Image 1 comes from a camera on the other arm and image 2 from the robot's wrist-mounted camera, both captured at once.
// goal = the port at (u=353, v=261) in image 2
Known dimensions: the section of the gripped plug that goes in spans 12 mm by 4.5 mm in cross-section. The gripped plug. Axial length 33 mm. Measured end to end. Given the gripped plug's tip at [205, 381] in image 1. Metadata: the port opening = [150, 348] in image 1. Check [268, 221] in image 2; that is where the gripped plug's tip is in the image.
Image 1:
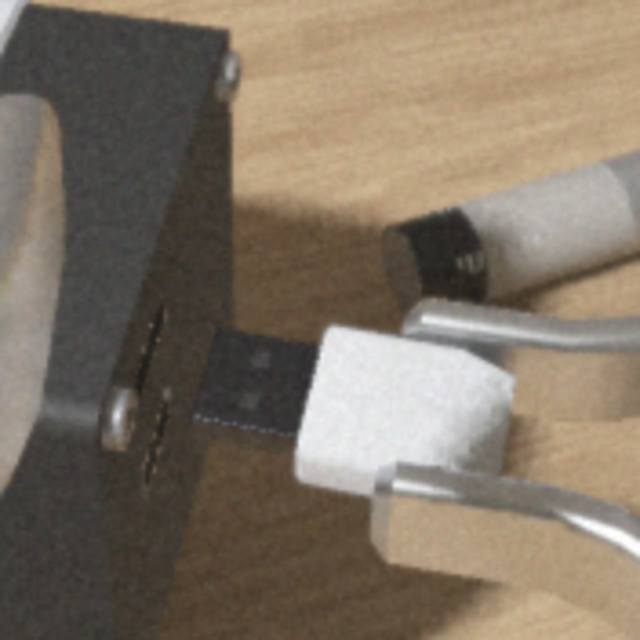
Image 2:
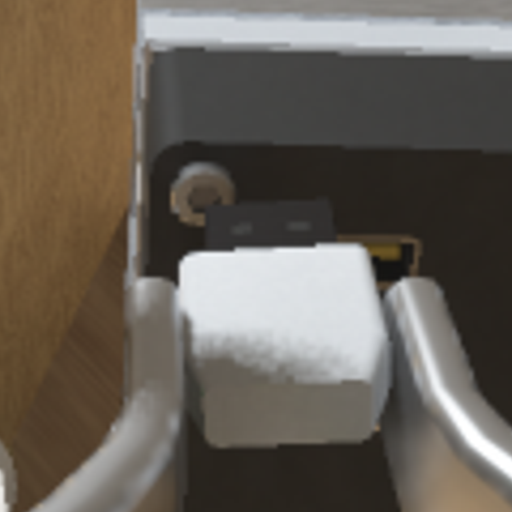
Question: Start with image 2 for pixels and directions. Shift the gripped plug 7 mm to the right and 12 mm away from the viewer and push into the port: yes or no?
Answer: No. Twist the gripped plug 6° clockwise, as seen from its back end. Then make that move, and guide it straight in.
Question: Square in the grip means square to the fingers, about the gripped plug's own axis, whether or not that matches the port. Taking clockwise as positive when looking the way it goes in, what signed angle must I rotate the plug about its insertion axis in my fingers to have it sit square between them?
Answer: 5°
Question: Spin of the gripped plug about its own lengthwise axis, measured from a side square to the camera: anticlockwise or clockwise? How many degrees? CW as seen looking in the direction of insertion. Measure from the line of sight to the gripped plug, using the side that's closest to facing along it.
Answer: 4° clockwise
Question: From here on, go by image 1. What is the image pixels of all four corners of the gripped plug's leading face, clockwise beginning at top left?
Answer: [217, 325], [219, 347], [192, 439], [189, 417]
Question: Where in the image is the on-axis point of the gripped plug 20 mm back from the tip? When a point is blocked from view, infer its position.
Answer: [385, 416]
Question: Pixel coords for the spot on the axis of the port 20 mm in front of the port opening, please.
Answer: [317, 374]
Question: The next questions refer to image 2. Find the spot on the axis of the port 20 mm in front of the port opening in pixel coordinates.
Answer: [382, 363]
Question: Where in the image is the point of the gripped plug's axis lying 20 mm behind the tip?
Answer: [279, 328]
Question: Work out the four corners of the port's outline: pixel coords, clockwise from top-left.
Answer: [296, 238], [415, 242], [409, 284], [292, 280]
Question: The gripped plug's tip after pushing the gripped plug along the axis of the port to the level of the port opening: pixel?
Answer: [260, 181]
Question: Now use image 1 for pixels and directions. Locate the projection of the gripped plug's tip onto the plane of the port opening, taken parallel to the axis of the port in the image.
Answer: [123, 368]
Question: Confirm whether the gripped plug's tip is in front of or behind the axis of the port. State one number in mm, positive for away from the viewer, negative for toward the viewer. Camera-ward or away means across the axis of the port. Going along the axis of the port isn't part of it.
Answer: -14
